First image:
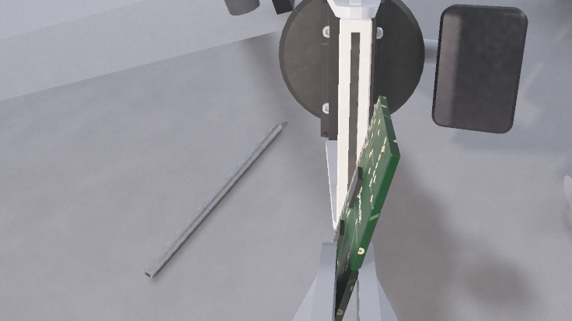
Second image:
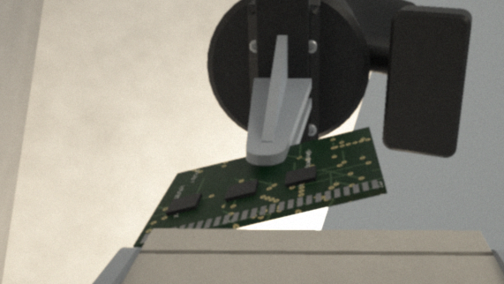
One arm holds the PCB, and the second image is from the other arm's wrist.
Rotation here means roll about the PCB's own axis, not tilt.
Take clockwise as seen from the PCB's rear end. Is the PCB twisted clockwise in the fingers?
Yes

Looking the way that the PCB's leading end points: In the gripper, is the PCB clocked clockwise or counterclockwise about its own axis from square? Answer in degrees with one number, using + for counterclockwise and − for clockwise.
-15

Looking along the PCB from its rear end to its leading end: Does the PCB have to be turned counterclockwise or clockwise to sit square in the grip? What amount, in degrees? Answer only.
15° counterclockwise

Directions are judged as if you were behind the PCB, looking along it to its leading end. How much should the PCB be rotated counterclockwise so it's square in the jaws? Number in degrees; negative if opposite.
15
